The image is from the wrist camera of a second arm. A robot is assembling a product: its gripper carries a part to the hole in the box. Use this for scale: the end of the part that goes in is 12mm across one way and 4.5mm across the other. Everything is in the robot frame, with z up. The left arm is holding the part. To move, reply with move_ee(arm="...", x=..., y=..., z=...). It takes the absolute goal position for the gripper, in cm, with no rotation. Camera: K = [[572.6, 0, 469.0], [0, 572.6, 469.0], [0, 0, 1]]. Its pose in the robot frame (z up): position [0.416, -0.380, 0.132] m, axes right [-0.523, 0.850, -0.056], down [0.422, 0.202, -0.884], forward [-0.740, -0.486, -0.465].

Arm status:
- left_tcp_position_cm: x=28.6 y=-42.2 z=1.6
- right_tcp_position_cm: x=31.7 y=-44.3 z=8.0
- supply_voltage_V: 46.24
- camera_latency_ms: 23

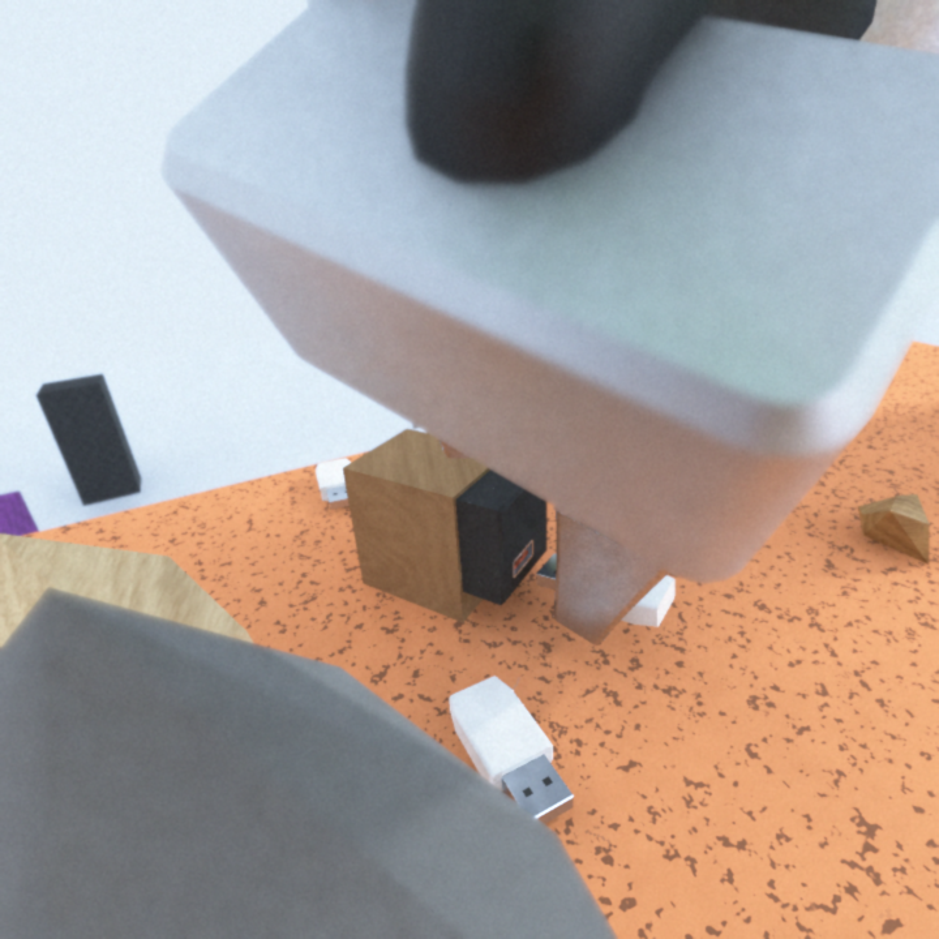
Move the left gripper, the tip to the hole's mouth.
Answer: move_ee(arm="left", x=28.6, y=-43.0, z=1.7)
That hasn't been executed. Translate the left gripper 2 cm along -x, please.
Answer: move_ee(arm="left", x=26.6, y=-42.2, z=1.6)
